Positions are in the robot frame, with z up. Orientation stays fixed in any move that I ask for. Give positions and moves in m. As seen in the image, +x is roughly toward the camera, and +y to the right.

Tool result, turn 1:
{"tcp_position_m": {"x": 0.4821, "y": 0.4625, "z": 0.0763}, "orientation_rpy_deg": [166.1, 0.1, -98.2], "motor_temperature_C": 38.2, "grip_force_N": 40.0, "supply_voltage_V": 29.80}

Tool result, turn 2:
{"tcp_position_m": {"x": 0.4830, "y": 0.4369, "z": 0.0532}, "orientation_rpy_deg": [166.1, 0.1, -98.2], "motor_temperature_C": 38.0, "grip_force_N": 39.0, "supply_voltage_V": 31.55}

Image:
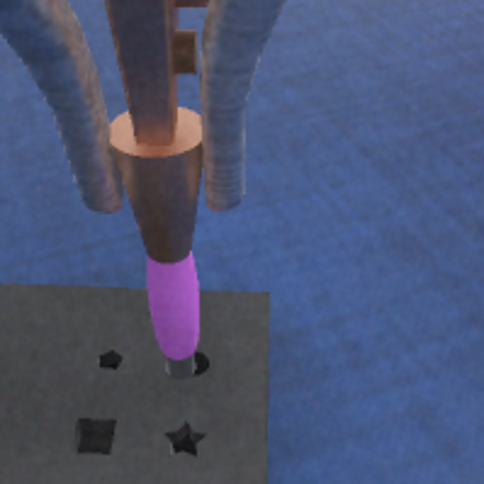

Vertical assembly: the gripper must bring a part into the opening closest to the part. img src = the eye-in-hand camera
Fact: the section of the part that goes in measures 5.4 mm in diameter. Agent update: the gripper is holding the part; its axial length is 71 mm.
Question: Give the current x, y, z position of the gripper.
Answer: {"x": 0.4830, "y": 0.4369, "z": 0.0532}
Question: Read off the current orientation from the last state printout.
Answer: [166.1, 0.1, -98.2]
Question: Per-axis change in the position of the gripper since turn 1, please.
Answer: {"x": 0.0009, "y": -0.0256, "z": -0.0231}
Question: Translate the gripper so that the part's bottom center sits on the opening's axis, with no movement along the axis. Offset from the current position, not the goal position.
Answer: {"x": -0.0050, "y": 0.0027, "z": 0.0000}
